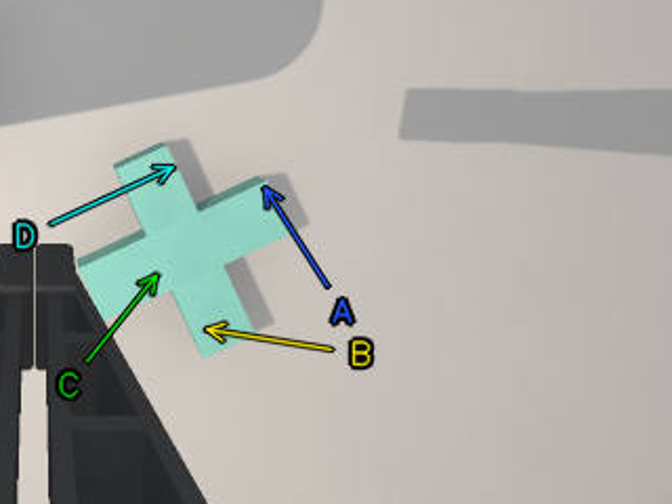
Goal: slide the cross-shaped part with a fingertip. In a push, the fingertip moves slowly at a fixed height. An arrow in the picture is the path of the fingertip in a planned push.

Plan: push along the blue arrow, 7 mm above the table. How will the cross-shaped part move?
It slides, and turns counterclockwise by about 30° (seen from above).
